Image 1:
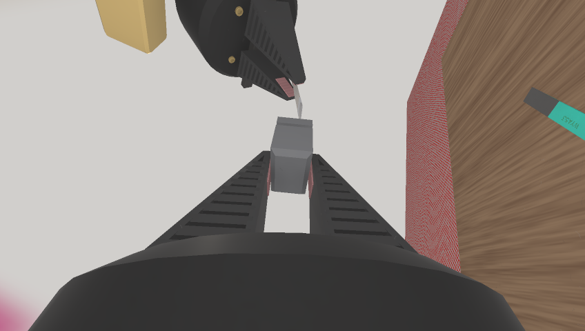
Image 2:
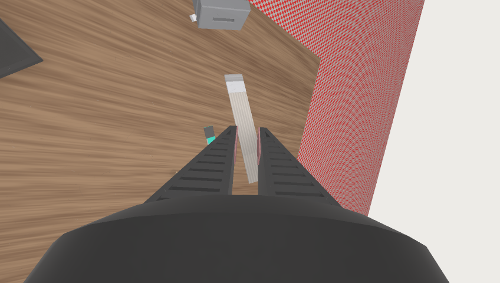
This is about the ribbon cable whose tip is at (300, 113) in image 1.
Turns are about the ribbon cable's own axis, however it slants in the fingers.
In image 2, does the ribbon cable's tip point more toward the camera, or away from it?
away

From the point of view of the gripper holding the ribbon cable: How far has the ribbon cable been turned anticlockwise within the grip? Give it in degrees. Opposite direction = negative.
-17

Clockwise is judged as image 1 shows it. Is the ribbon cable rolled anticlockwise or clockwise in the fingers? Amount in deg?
17° anticlockwise

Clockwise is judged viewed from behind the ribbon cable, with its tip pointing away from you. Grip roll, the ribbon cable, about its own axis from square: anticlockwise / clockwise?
clockwise

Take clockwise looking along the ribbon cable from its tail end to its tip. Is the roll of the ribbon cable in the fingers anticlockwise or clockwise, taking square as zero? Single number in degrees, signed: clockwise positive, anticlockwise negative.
+17
